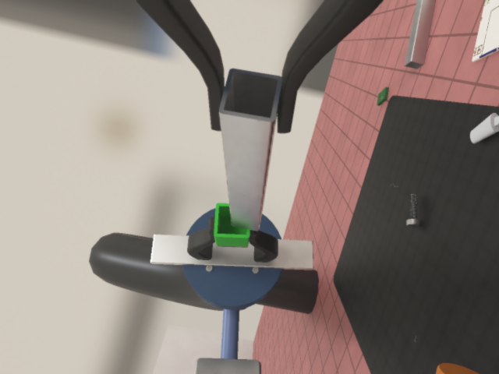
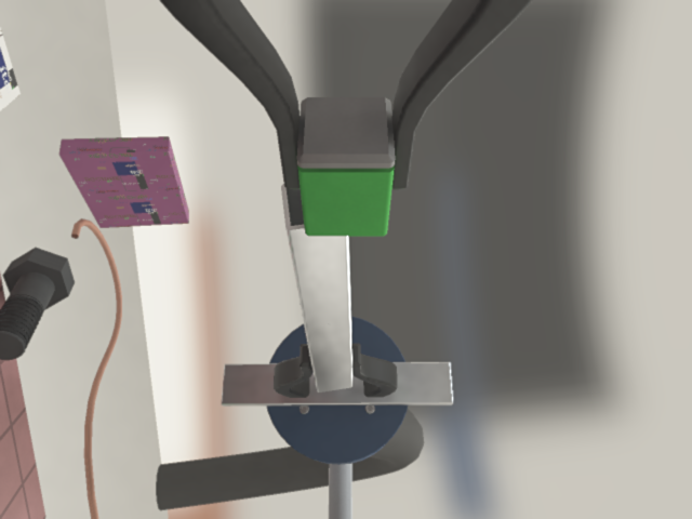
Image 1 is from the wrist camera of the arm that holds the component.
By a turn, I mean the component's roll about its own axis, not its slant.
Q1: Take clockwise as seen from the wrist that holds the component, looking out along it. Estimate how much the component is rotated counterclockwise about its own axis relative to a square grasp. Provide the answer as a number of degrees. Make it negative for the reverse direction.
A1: -9
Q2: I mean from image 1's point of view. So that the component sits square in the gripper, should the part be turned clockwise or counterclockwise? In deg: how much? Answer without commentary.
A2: Counterclockwise, 9 degrees
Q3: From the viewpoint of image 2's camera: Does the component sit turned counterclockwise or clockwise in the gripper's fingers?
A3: Counterclockwise
